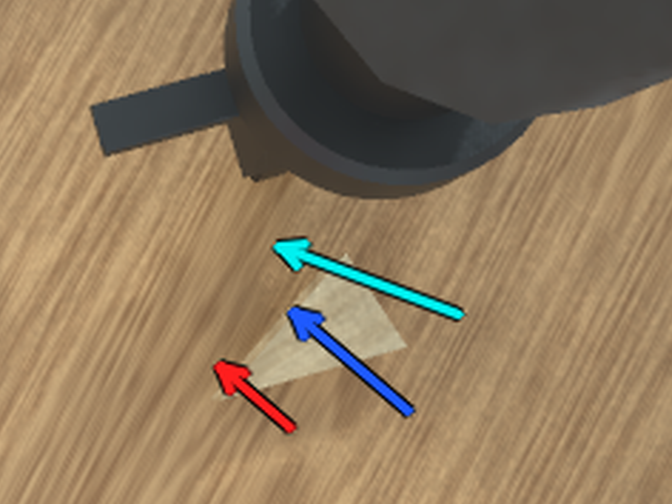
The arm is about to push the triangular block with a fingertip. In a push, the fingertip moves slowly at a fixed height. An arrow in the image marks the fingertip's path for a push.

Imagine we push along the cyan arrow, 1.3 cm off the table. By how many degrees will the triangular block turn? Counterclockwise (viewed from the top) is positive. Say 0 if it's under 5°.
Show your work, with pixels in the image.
The push goes from (458, 314) to (279, 246).
In the image, it goes mostly left.
The center of mass is at (316, 334).
The push's line passes above the center of mass.
Pushing left, above the center of mass, turns it counterclockwise.
Answer: 33
